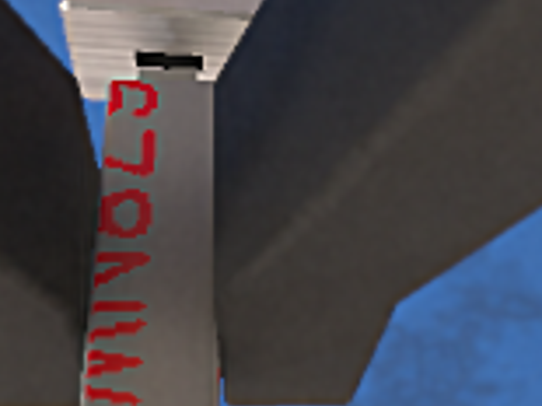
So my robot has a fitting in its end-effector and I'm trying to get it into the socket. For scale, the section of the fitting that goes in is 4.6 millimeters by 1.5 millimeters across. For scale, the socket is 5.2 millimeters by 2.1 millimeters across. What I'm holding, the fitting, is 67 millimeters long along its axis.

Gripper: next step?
Swing the fitting's rear end 3° left and 17° to the far side, pivoting on its tip. Then guide it straight in.

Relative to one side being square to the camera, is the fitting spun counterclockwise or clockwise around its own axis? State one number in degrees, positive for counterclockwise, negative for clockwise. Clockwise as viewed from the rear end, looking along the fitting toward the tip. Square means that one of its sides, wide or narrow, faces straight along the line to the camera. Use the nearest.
5
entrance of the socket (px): [169, 61]
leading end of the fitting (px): [168, 76]
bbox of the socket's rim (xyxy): [134, 51, 203, 71]
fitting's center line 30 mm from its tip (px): [155, 370]
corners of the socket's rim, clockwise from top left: [134, 51], [202, 55], [203, 71], [136, 67]
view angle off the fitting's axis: 39°
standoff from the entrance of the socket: 0.1 cm
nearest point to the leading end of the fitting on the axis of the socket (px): [167, 73]
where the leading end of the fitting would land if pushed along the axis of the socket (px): [170, 64]
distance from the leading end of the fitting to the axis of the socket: 0.0 cm
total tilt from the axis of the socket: 17°
